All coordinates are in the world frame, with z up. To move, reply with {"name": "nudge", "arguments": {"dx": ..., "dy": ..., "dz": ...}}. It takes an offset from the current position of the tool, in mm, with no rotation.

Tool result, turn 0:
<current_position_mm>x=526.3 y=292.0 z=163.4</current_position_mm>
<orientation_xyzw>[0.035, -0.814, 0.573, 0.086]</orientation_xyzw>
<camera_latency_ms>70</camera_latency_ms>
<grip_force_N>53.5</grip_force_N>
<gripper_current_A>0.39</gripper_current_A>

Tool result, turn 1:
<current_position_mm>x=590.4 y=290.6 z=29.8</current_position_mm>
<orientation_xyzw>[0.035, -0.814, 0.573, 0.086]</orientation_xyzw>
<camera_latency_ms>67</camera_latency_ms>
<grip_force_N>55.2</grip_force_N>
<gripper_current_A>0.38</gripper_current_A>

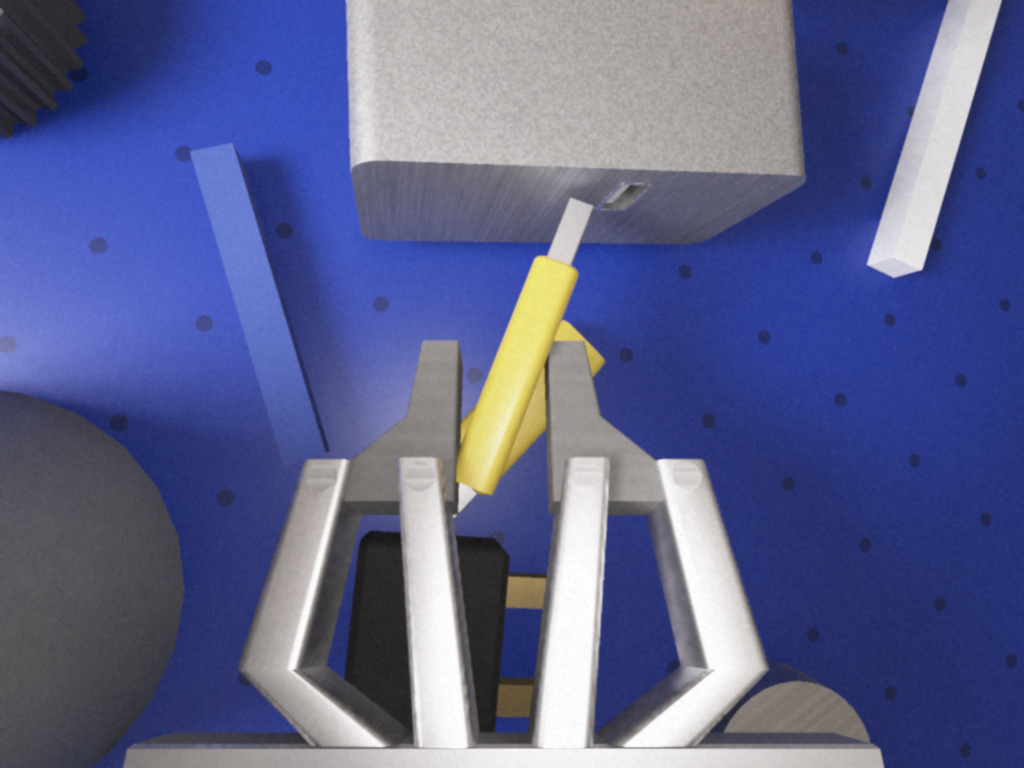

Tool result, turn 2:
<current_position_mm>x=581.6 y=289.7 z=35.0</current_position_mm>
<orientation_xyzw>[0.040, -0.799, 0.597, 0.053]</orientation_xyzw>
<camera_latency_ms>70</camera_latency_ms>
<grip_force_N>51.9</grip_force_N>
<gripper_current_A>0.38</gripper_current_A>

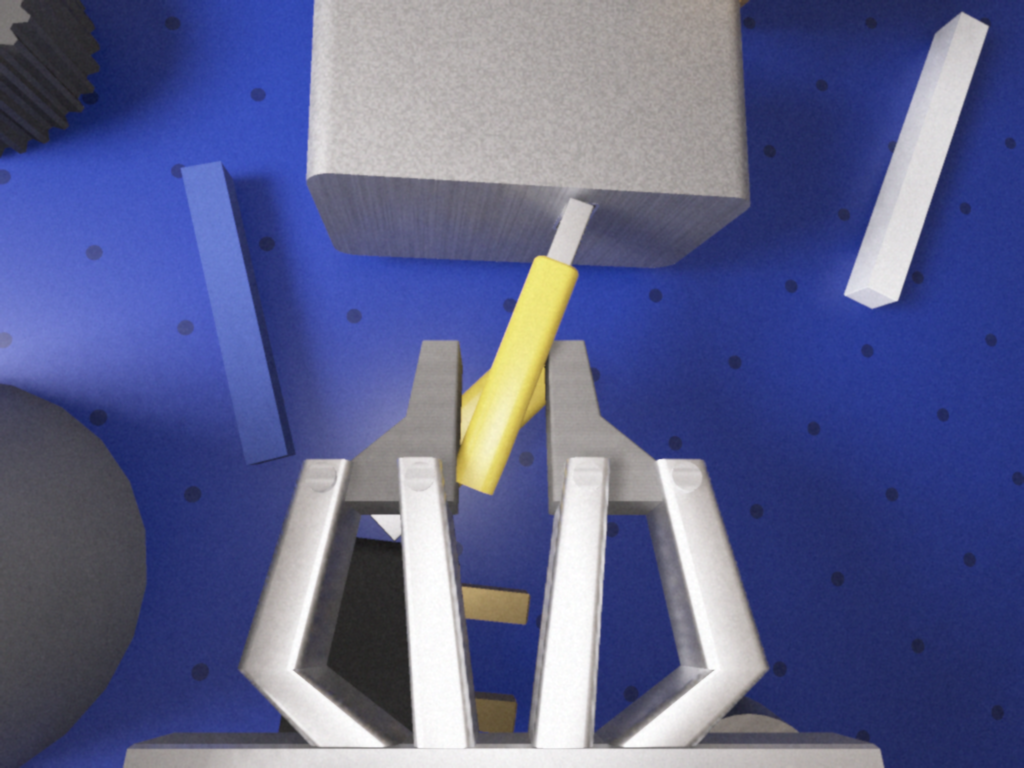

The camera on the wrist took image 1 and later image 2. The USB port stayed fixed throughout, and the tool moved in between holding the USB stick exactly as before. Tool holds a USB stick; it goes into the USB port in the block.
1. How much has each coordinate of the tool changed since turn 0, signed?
x=55.3 y=-2.3 z=-128.4
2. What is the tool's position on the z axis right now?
35.0
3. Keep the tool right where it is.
{"name": "nudge", "arguments": {"dx": 0.0, "dy": 0.0, "dz": 0.0}}
